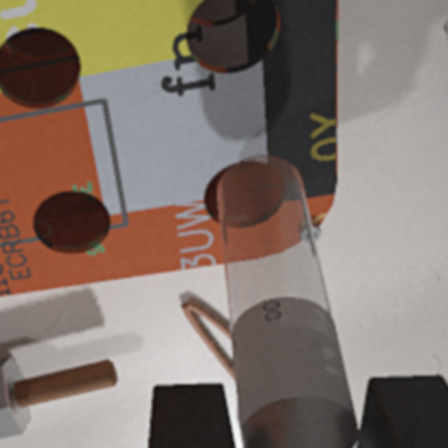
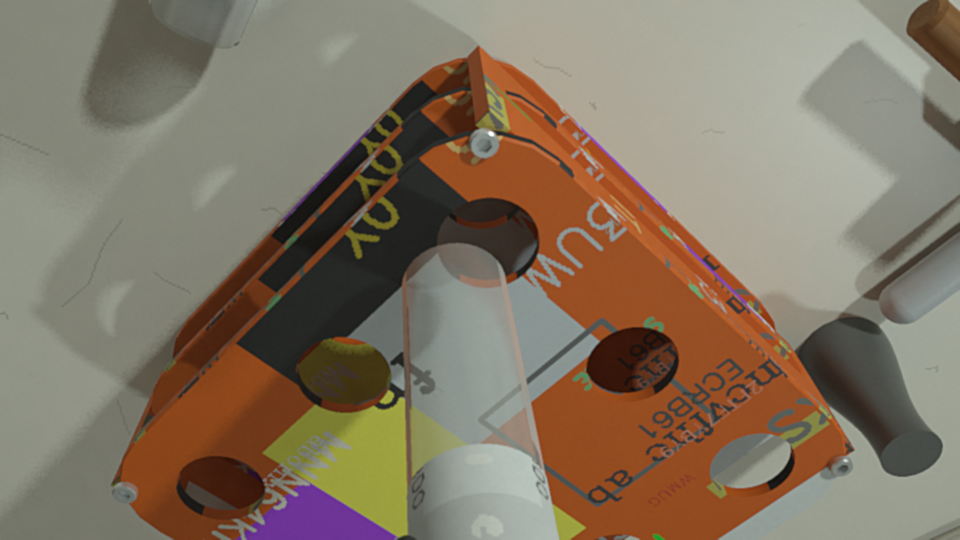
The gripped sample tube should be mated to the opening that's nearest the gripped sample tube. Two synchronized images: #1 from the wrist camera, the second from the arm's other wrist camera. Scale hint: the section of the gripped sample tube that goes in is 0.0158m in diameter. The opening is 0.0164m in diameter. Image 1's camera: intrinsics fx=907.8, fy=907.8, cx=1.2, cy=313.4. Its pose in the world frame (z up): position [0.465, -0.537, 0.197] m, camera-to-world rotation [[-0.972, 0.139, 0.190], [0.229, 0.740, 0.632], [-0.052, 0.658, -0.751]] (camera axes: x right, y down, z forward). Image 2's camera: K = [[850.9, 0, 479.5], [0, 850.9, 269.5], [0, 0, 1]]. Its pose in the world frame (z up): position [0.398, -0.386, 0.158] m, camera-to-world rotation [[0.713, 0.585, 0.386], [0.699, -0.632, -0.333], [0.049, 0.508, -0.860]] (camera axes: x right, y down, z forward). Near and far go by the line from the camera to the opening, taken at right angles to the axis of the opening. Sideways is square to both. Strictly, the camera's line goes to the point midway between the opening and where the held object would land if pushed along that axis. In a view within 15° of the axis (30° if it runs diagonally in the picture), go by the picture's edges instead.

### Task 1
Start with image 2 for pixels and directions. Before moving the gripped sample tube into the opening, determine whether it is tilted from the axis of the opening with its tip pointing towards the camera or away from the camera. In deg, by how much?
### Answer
Towards, 3 degrees
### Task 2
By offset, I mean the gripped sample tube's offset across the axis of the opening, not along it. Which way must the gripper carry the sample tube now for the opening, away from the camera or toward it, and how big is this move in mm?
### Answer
Toward the camera, 3 mm.
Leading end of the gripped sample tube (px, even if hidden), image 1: (258, 188)
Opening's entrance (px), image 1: (244, 195)
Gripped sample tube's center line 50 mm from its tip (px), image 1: (288, 371)
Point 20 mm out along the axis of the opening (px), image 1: (260, 255)
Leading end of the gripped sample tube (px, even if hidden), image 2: (453, 283)
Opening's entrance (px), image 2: (488, 244)
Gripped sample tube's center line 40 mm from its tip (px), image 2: (476, 482)
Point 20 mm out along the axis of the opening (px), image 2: (496, 313)
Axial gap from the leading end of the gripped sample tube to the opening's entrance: 0.007 m
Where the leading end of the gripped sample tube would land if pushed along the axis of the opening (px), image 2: (452, 260)
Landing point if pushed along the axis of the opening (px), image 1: (253, 168)
